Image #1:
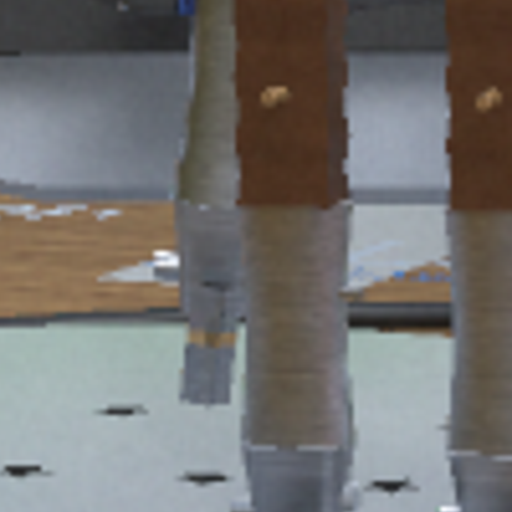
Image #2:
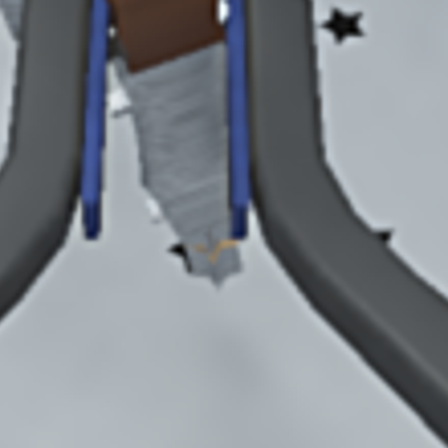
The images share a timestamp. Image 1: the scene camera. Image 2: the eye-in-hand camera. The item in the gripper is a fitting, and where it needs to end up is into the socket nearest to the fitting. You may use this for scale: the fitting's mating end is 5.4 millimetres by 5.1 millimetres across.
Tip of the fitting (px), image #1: [202, 402]
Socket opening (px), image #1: [203, 478]
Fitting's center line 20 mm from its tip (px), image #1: [223, 212]
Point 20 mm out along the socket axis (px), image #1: [199, 285]
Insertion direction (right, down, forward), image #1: [0.01, 0.99, 0.15]
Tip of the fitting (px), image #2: [217, 267]
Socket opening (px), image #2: [196, 249]
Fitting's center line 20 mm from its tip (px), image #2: [196, 168]
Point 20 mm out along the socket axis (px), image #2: [196, 142]
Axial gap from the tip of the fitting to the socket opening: 7 mm
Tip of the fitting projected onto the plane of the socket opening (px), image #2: [217, 300]
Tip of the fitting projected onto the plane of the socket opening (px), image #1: [203, 464]
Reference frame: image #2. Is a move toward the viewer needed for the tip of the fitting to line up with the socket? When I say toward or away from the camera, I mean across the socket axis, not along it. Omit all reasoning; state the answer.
No
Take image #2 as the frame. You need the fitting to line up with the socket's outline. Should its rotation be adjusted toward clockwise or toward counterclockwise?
It should be adjusted toward clockwise.
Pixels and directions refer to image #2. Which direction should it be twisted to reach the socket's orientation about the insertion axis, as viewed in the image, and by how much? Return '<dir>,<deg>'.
clockwise,18
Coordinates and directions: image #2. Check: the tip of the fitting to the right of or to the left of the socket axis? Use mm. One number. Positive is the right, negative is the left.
2
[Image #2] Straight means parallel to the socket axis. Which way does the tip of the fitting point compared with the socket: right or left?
Right
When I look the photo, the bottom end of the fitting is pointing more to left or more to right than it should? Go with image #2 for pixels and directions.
right
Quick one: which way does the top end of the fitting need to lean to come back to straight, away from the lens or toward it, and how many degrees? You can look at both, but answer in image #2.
Away from the lens, 4°
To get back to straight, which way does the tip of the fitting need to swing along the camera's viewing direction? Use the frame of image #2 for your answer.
Toward the camera
